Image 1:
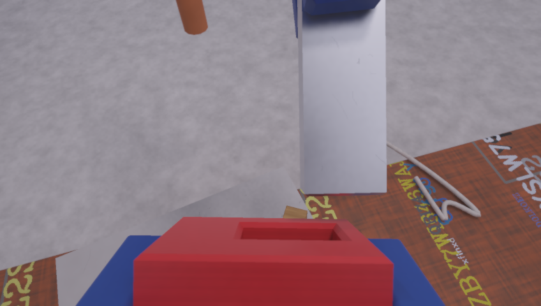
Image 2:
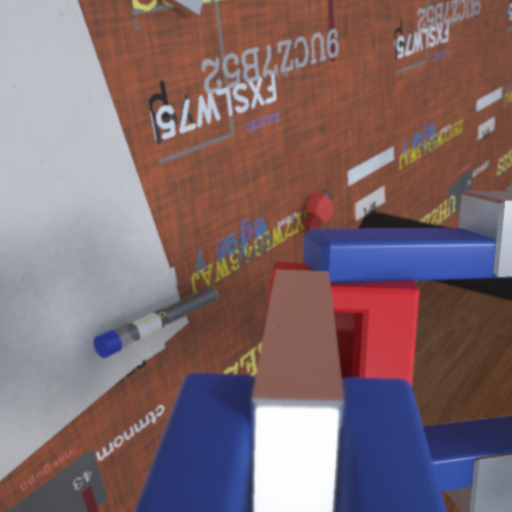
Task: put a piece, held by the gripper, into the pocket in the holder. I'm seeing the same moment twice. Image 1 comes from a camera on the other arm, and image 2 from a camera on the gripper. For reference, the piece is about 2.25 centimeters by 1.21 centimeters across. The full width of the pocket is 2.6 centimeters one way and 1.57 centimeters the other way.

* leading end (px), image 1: [340, 192]
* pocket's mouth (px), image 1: [290, 230]
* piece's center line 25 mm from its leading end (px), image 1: [339, 106]
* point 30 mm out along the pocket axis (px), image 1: [292, 118]
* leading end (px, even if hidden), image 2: [300, 315]
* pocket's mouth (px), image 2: [330, 362]
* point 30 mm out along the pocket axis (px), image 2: [334, 418]
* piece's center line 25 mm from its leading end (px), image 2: [299, 359]
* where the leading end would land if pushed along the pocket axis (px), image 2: [301, 304]
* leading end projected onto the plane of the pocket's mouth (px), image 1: [340, 224]
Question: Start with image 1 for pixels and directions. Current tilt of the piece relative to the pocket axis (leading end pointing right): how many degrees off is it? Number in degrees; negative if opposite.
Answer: 2
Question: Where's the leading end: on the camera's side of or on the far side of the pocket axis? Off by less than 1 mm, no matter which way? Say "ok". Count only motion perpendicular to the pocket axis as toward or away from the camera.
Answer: far side
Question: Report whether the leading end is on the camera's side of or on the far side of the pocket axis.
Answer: far side
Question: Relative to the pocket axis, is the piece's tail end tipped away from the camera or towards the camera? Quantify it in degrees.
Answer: 0°
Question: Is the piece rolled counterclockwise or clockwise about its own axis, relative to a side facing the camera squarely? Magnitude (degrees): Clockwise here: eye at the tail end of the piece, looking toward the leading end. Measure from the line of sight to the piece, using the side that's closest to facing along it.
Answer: 12° counterclockwise
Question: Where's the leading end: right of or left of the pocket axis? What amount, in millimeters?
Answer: 13.8 mm right
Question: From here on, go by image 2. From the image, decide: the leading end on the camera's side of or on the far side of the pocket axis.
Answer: camera's side
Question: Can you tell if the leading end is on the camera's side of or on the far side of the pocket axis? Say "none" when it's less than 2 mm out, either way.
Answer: camera's side
